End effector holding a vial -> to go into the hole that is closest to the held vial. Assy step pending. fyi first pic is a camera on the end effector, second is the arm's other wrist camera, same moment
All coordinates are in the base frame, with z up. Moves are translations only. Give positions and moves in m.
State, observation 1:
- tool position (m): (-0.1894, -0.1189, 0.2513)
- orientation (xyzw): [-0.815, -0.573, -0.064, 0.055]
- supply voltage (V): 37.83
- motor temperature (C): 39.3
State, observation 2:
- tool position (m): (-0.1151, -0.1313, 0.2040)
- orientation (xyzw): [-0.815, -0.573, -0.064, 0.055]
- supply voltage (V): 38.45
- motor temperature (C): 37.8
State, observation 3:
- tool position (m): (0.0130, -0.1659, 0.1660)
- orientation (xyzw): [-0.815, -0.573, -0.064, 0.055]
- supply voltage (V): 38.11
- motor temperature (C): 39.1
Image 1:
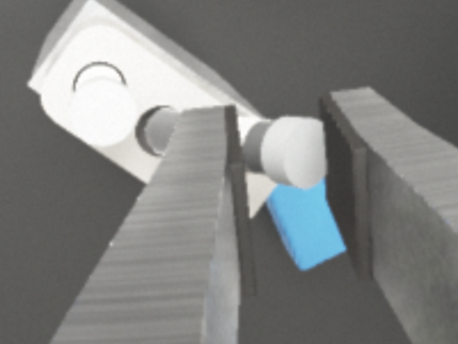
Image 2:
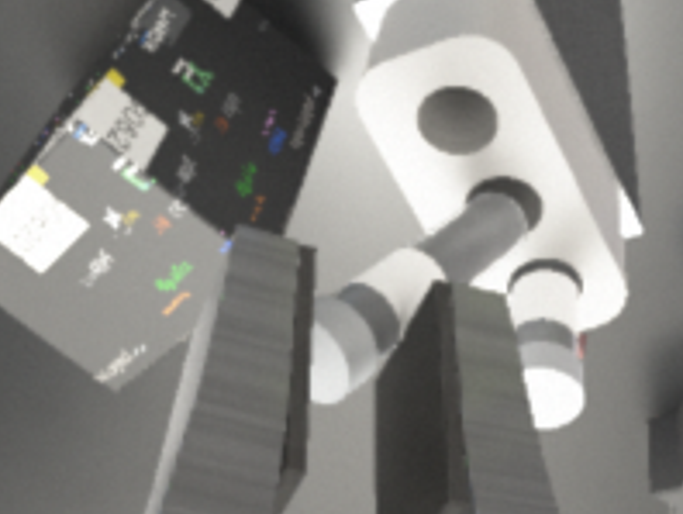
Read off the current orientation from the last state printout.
[-0.815, -0.573, -0.064, 0.055]

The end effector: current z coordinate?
0.1660

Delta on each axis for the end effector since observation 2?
(0.1281, -0.0346, -0.0380)
